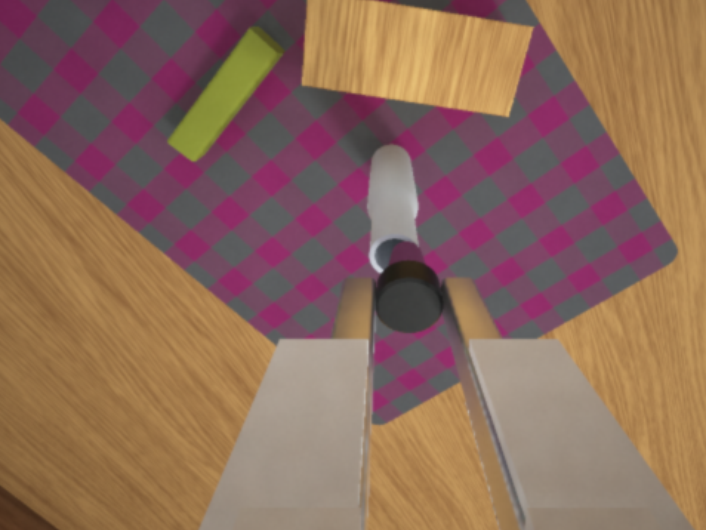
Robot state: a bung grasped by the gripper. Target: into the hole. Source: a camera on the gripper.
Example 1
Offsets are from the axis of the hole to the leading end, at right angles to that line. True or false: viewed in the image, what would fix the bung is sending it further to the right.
False
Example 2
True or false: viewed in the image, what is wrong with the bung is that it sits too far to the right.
True
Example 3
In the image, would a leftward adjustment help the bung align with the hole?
Yes
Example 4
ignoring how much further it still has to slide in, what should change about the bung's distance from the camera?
make it farther
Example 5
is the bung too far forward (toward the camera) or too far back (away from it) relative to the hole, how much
too far forward, 1.7 mm
